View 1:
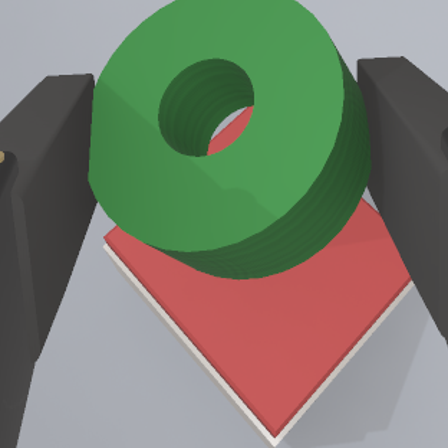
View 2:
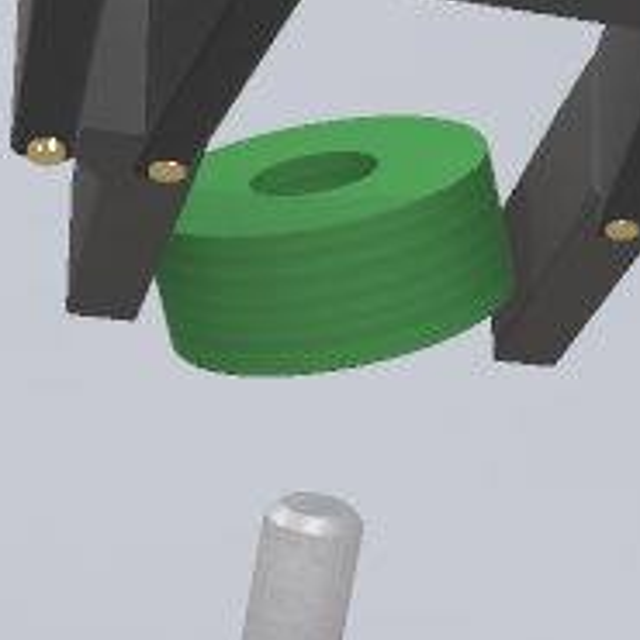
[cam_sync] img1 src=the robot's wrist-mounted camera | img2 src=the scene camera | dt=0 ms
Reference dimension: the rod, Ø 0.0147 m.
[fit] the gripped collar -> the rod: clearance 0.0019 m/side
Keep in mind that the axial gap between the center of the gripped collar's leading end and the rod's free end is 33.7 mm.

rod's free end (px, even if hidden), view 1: (257, 178)
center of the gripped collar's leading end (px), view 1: (250, 149)
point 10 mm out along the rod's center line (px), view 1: (257, 163)
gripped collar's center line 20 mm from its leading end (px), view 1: (209, 109)
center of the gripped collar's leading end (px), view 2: (346, 309)
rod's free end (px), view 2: (316, 505)
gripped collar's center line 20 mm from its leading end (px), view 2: (316, 184)
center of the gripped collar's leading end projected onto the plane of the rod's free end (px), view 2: (307, 518)
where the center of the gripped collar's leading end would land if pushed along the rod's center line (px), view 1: (249, 203)
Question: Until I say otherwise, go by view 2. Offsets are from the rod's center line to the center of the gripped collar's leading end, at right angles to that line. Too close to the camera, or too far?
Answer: Too close.
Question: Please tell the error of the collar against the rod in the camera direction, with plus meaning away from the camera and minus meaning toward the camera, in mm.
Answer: -6.5 mm
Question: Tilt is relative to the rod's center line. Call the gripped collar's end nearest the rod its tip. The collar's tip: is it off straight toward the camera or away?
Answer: Away, by 4°.
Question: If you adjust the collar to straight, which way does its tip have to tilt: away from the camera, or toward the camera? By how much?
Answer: Toward the camera, 4 degrees
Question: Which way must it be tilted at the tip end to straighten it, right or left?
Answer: left
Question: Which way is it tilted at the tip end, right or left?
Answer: right
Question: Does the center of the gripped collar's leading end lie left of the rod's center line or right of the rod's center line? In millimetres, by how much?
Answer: left, 1.0 mm
